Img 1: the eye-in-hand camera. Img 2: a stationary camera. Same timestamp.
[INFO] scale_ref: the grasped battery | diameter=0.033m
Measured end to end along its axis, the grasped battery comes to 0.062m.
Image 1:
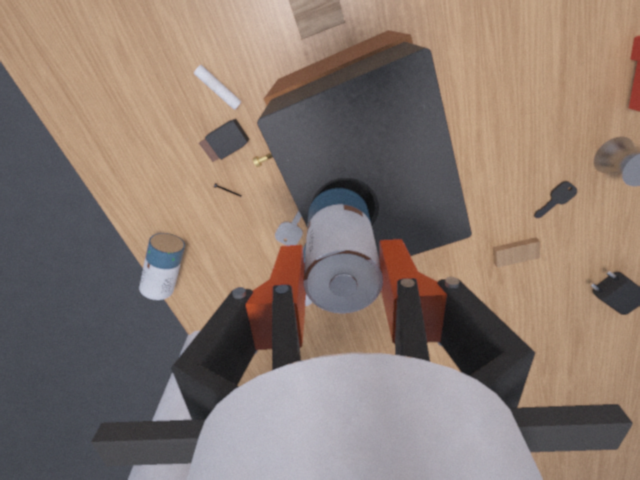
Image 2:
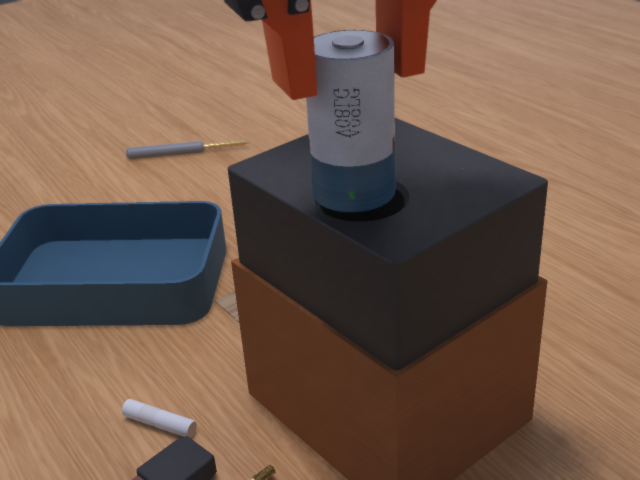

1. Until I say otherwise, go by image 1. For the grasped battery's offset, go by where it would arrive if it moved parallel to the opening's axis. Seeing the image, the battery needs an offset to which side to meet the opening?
The right
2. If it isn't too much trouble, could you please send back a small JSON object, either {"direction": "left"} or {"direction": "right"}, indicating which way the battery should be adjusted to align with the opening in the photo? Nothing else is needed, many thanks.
{"direction": "right"}
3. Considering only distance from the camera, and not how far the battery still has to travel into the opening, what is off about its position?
It is too far from the camera
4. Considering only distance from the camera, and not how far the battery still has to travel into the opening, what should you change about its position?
Move it closer to the camera
